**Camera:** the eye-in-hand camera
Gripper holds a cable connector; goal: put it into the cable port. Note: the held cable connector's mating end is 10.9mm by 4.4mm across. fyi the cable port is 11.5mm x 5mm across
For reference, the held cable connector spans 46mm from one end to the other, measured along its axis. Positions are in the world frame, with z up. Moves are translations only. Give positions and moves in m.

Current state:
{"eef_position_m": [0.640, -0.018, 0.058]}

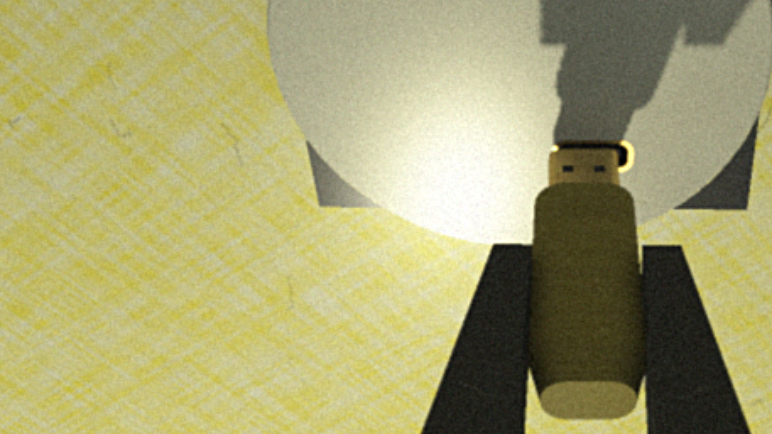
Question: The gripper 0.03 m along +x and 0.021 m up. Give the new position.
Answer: [0.670, -0.018, 0.079]
